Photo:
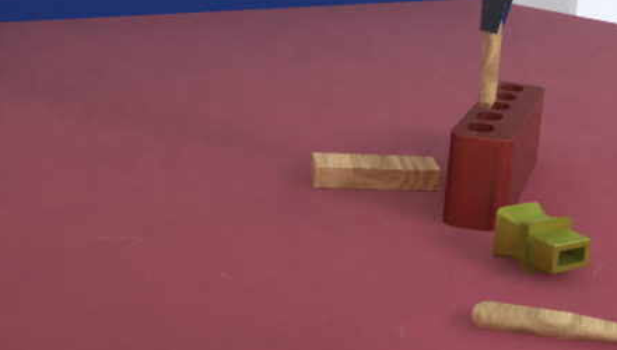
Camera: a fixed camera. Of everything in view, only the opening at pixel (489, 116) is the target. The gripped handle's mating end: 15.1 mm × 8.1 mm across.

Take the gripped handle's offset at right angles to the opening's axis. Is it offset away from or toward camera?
Toward
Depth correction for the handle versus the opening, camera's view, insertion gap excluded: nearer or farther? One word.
farther
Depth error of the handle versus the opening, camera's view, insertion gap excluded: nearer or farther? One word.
nearer
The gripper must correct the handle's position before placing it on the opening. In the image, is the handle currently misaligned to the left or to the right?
To the left
